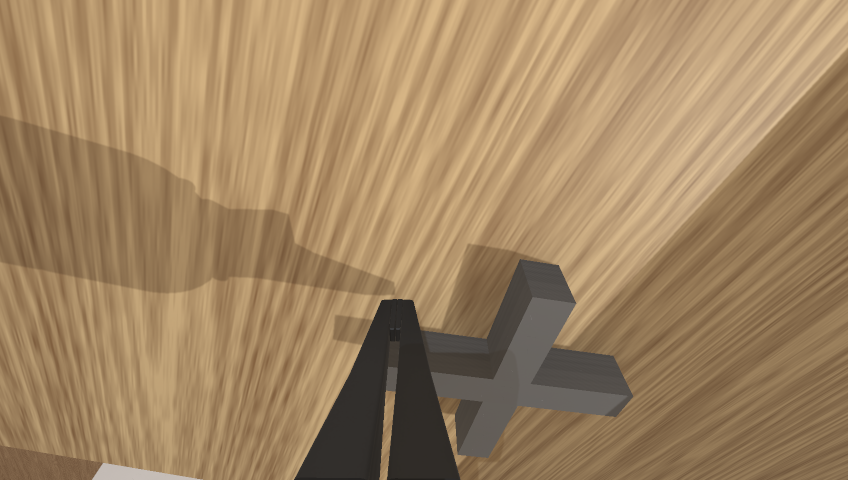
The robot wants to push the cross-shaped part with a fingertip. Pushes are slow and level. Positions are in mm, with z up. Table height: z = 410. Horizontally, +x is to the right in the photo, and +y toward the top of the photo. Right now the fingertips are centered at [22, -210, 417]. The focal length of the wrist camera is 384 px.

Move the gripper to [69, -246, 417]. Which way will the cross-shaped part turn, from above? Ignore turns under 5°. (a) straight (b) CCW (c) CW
a

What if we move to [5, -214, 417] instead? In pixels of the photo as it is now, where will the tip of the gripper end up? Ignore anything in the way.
[355, 313]
